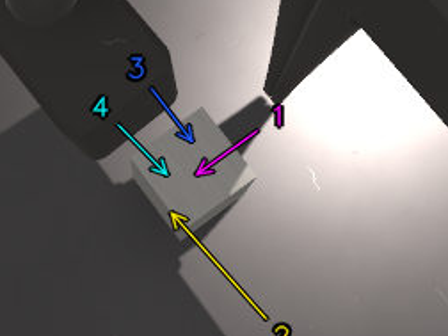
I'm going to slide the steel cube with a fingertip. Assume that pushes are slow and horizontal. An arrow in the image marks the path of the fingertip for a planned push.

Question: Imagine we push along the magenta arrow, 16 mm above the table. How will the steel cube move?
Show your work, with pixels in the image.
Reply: The push goes from (257, 130) to (197, 173).
In the image, it goes mostly left.
The center of mass is at (190, 177).
The push's line passes through the center of mass.
Pushing left, through the center of mass, slides it with almost no turn.
Answer: It slides along with almost no turn.
